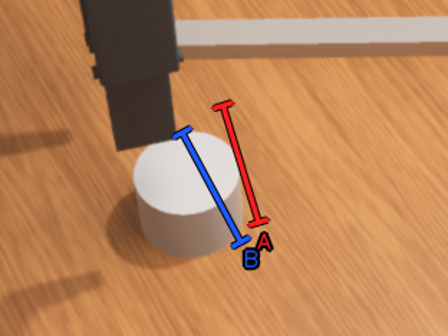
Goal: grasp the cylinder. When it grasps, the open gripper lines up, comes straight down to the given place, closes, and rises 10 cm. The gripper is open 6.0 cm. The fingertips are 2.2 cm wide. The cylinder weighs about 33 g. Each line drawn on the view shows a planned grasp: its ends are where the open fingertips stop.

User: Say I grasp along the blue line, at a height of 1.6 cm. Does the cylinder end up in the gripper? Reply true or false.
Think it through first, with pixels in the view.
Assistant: Open fingertips: [182, 132] and [240, 242]
Way in: clear.
The fingers overlap it by 1.2 cm from their tips.
Width at the pads: 4.0 cm
Once gripped, the pads press on it head-on.
Weight: about 33 g
Center of mass: [189, 194], 0.9 cm horizontally from the middle of where it's gripped
The pads can hold that.
Answer: true
